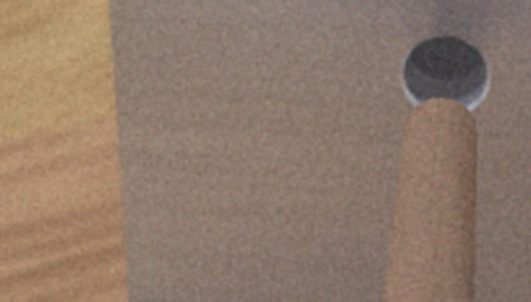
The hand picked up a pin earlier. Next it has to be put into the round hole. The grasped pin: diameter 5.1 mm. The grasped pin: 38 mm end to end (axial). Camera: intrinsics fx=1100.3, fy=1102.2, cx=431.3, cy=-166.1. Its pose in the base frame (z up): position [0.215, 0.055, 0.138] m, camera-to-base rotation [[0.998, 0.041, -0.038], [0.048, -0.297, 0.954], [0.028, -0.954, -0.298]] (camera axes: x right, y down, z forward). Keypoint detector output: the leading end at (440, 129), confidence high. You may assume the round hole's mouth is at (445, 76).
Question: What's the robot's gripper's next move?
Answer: It's lined up and straight, so guide it straight in.
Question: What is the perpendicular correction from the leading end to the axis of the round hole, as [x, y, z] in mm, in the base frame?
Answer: [0.0, 0.0, -0.1]
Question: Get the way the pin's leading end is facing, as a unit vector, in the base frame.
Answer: [0.00, 1.00, 0.00]
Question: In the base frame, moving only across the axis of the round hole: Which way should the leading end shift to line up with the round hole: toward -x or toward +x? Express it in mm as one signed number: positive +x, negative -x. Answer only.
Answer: 0.0
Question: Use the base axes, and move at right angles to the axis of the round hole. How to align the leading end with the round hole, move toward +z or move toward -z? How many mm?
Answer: -z, 0.1 mm
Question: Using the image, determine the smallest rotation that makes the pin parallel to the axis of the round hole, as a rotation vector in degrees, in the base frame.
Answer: [0, 0, 0]
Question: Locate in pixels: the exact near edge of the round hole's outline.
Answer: (448, 38)
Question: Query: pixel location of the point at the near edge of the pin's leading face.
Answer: (443, 97)
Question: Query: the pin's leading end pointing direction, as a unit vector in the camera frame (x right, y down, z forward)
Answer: [0.05, -0.30, 0.95]
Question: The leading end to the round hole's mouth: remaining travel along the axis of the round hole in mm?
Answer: 7.6 mm
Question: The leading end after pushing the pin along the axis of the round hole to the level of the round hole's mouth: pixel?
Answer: (444, 74)
